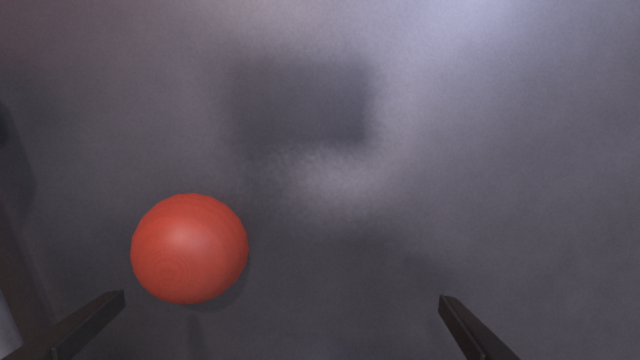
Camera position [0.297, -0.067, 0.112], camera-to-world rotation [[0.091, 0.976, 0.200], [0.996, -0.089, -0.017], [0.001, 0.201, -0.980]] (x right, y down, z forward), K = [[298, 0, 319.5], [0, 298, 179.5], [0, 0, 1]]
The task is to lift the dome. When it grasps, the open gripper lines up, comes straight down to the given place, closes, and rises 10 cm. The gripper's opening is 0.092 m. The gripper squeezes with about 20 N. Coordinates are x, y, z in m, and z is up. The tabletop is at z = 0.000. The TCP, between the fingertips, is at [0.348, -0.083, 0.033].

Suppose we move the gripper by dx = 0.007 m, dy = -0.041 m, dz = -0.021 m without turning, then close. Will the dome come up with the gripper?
No

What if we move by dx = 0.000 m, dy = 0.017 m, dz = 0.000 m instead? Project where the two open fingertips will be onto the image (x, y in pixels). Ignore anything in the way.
[183, 292] and [497, 298]

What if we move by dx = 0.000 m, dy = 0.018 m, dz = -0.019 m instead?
[207, 262] and [467, 267]

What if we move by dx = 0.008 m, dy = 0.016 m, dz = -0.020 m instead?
[208, 280] and [459, 284]

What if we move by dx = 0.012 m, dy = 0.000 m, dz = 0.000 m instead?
[134, 334] and [438, 339]
